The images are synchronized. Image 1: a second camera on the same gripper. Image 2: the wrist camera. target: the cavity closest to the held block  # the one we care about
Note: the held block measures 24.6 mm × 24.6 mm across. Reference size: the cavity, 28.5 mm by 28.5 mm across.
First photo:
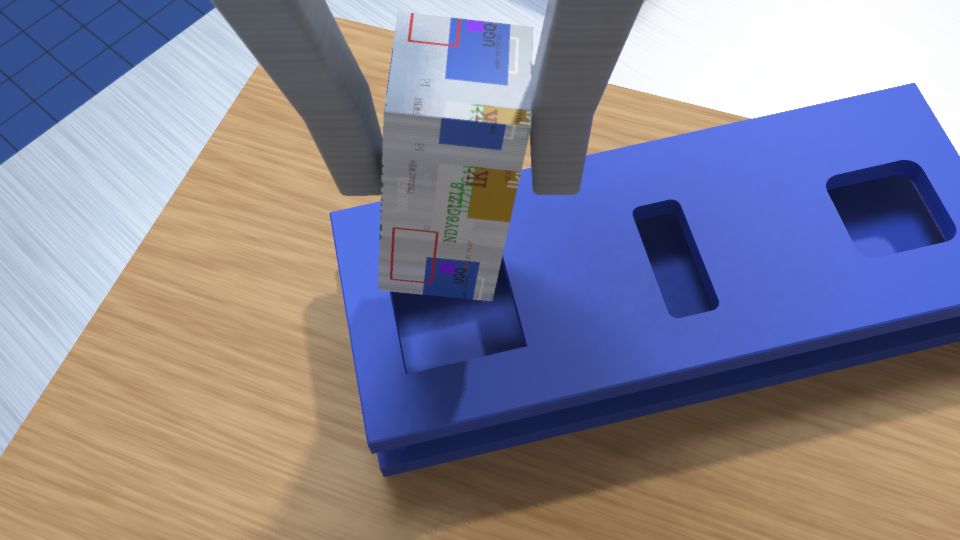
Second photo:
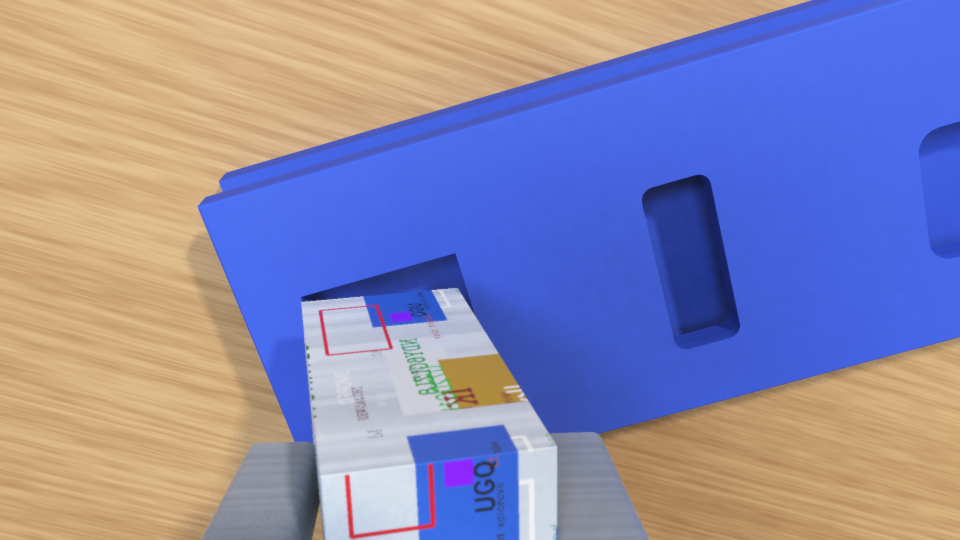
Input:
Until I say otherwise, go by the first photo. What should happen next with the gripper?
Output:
Tilt the held block's tail end 11° left, pivoting on its leading end. Turn it 15° counterclockwise, as seen from its tail end. Move the held block 5 mm toward the camera. Then push it straight in.
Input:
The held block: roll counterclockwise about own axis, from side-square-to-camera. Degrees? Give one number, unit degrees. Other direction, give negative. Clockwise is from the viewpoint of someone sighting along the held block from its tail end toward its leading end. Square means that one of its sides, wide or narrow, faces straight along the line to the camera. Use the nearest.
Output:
+2
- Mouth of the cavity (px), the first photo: (454, 306)
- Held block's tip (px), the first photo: (439, 249)
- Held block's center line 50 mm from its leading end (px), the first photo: (459, 89)
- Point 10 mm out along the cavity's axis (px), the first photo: (449, 286)
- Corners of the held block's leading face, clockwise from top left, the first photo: (389, 199), (496, 210), (492, 301), (377, 290)
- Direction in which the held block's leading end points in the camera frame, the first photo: [-0.11, 0.55, 0.83]
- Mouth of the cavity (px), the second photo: (402, 345)
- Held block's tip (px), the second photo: (384, 367)
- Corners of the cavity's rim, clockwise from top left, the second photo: (300, 297), (455, 253), (499, 392), (352, 432)
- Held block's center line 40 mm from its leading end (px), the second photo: (423, 491)
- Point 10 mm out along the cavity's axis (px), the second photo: (399, 370)
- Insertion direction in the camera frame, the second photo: [-0.04, -0.35, 0.93]
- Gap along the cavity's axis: 18 mm
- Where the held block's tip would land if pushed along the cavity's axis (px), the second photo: (390, 321)
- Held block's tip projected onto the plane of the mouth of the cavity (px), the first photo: (447, 289)
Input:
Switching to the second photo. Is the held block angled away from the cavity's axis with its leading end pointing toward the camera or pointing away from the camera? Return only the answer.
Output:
Away
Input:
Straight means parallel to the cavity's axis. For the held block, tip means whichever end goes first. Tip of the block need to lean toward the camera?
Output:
Yes
